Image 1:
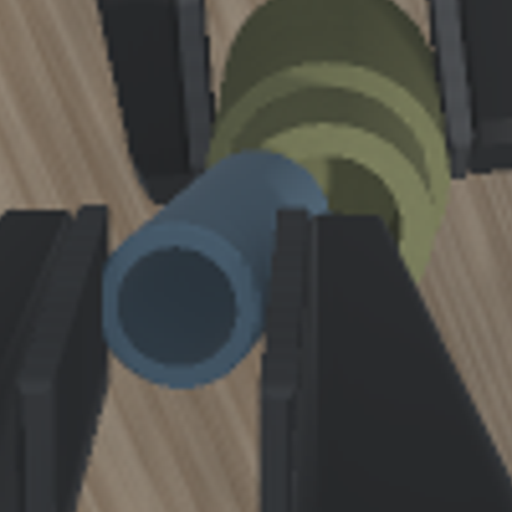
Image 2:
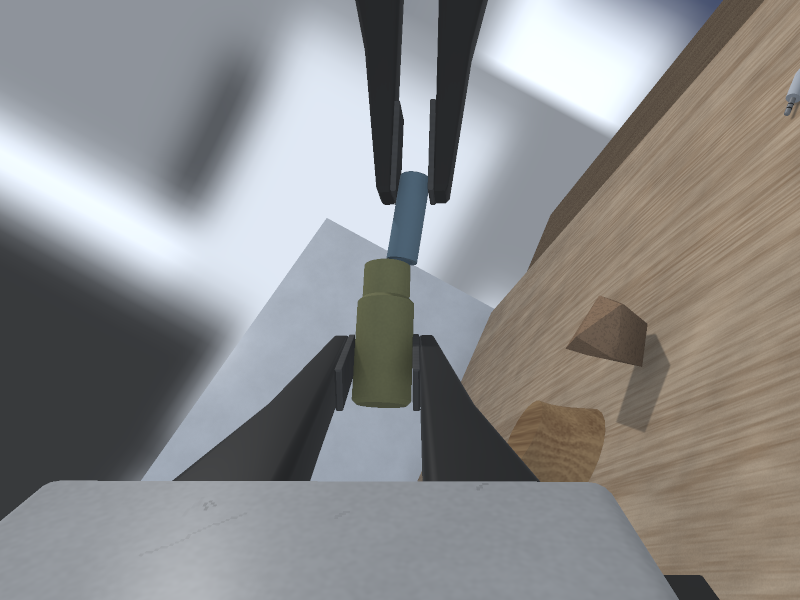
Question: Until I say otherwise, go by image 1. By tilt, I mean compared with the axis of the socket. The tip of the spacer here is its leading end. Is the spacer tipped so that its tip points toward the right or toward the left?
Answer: Its tip points toward the right.

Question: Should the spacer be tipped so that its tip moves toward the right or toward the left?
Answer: Its tip should move toward the left.

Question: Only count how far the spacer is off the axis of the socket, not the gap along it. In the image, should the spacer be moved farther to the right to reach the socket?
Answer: Yes

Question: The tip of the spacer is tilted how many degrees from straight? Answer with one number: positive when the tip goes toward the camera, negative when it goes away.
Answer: -5°

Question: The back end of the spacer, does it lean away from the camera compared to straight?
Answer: No

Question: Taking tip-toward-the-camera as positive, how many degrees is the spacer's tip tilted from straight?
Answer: -5 degrees
